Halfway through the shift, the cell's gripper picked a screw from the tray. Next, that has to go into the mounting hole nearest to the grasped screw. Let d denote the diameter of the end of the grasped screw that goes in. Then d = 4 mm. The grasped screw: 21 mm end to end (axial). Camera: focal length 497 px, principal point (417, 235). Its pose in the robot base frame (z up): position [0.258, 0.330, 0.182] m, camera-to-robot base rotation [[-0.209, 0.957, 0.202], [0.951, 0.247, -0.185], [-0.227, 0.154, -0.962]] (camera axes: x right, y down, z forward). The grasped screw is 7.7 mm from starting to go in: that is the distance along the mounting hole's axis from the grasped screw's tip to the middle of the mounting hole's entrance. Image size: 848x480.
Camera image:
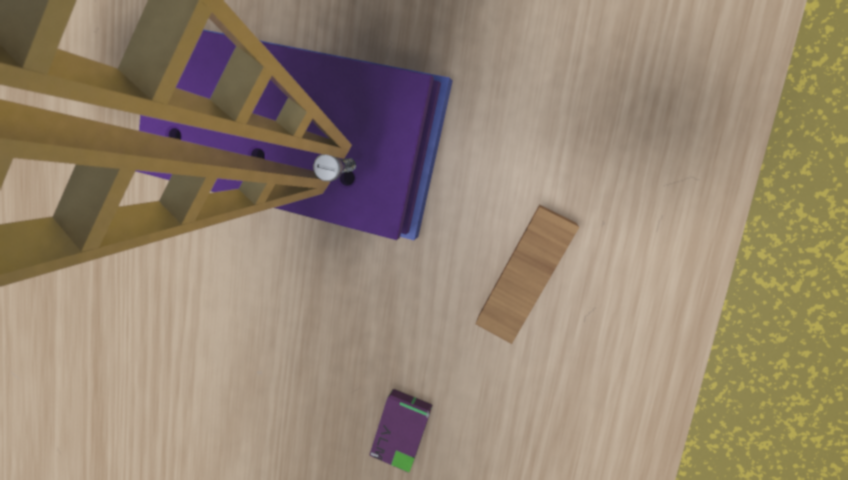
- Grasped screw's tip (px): (350, 164)
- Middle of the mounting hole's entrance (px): (346, 177)
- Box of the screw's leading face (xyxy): [344, 158, 356, 170]
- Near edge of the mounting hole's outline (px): (354, 177)
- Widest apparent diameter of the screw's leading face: 13 px
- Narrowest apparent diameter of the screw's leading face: 12 px
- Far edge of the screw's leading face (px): (344, 165)
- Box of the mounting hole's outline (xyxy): [338, 169, 354, 186]
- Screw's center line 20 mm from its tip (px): (327, 167)
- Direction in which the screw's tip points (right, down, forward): [0.18, -0.18, 0.97]
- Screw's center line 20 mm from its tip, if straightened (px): (324, 165)
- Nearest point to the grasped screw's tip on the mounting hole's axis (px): (337, 178)
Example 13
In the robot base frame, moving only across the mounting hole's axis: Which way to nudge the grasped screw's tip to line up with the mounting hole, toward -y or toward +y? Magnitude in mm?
-y, 3.4 mm
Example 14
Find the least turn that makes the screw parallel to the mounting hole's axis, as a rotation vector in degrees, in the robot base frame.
[3, -1, 0]
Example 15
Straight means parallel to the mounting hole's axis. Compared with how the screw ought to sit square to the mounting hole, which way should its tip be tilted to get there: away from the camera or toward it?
Toward it
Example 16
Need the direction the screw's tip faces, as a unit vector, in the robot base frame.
[-0.01, -0.05, -1.00]
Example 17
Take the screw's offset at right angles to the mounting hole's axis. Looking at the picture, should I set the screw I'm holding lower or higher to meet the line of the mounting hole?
lower
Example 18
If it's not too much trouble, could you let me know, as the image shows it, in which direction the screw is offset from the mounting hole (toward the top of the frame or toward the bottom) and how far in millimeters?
Toward the top of the frame, 4.1 mm
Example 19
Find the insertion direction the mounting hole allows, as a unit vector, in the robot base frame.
[0.00, 0.00, -1.00]
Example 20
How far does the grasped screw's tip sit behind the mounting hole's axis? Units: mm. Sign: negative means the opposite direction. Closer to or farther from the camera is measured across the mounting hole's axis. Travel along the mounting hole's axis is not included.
-4.8
